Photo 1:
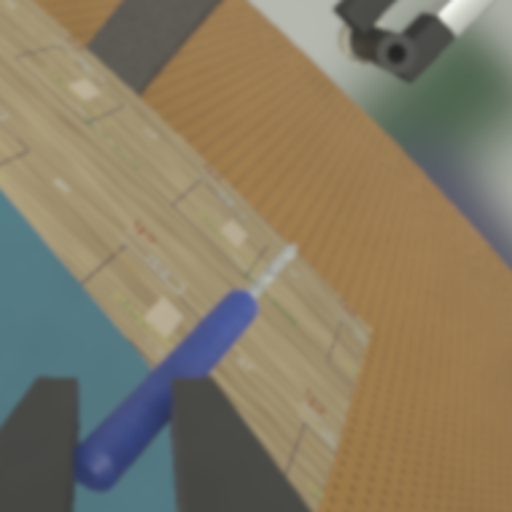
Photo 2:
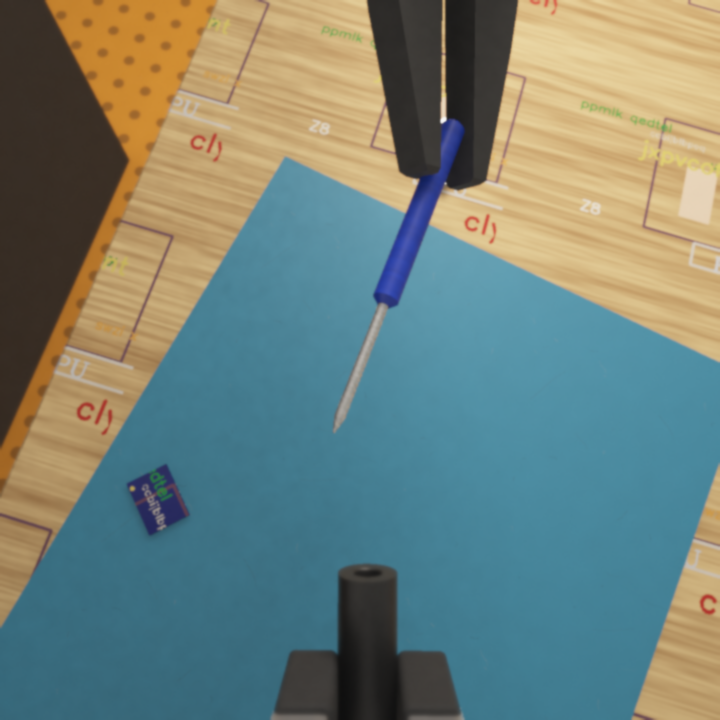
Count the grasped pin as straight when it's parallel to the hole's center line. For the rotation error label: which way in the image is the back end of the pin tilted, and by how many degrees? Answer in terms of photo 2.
Right, 21°
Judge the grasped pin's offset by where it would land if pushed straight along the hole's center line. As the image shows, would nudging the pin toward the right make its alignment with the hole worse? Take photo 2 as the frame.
No
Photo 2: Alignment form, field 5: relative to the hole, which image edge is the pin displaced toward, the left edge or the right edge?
Left edge
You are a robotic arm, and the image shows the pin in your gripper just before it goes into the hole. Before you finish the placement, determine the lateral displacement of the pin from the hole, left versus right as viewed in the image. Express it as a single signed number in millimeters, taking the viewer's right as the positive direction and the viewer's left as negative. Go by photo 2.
-7.0 mm
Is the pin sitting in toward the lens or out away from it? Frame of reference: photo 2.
out
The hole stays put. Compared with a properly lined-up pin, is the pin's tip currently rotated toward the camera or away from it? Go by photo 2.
The tip is rotated 18° toward the camera.
